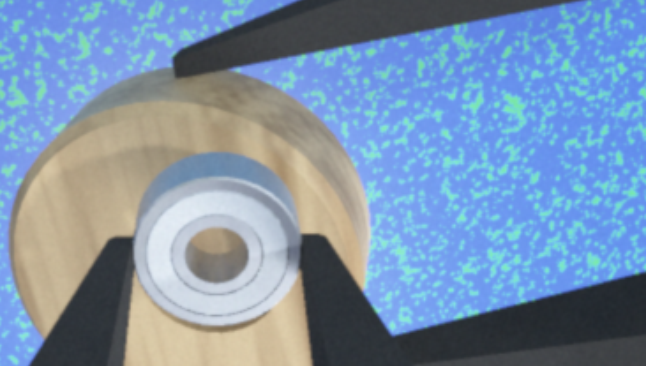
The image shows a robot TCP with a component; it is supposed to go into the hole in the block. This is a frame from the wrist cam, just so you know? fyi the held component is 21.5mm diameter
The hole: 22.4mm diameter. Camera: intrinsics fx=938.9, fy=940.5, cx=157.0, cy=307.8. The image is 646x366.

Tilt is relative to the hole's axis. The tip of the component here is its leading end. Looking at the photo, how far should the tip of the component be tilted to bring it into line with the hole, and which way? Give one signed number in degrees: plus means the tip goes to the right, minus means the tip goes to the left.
11°
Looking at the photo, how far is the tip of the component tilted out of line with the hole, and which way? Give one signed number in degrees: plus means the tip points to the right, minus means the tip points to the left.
-11°
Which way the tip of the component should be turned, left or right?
It should be turned to the right.
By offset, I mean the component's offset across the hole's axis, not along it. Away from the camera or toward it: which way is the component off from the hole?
toward
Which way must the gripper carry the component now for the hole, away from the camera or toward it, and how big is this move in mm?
Away from the camera, 11.6 mm.
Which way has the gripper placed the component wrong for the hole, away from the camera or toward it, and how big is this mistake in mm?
Toward the camera, 11.6 mm.
